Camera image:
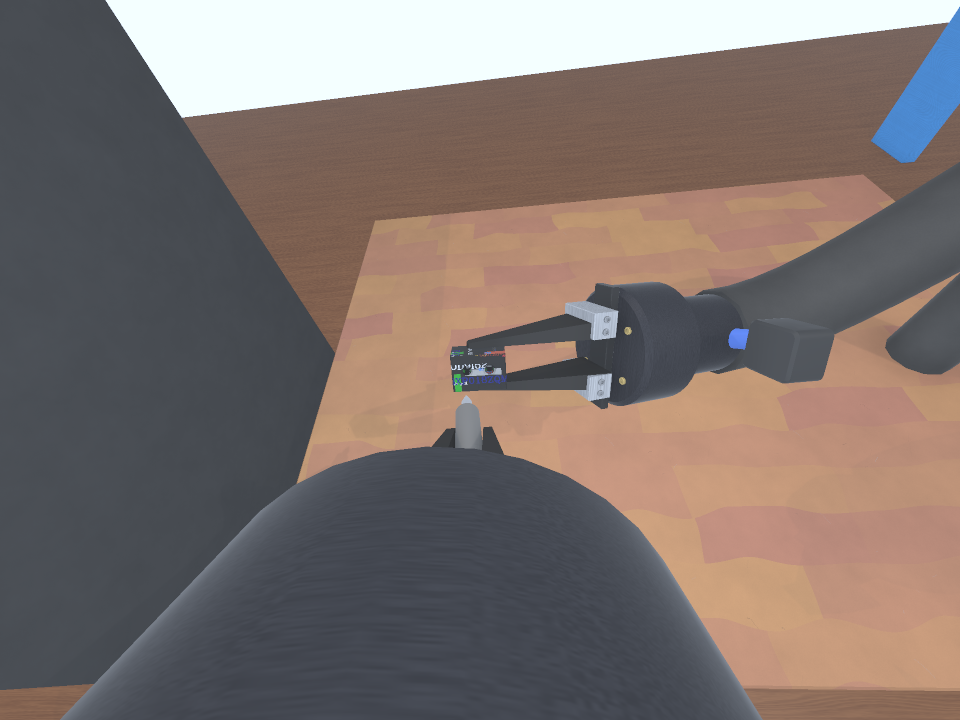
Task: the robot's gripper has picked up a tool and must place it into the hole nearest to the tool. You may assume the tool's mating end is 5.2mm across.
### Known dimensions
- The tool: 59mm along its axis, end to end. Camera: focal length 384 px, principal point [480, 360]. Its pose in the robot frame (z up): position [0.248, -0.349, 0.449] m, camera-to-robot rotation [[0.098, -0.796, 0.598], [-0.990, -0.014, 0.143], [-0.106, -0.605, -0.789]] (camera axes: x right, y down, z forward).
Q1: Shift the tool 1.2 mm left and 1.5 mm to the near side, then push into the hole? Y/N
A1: No. Tilt the tool's back end 4° left, pivoting on its tip. Then make that move, and slide it straight in.
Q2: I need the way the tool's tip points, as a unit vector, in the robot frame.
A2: [0.83, 0.19, -0.52]
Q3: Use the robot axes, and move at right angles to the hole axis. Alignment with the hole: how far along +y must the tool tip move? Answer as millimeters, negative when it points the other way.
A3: 1.0
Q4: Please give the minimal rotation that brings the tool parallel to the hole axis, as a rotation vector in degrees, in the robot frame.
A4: [-2, 0, -3]
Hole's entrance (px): [466, 371]
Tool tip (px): [466, 395]
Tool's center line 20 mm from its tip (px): [467, 414]
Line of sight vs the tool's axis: 26°
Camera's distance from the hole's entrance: 22.5 cm
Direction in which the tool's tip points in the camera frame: [-0.06, -0.35, 0.94]
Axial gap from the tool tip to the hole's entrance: 29.0 mm
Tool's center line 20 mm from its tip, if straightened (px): [464, 414]
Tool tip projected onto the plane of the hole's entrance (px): [468, 374]
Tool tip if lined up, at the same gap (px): [464, 393]
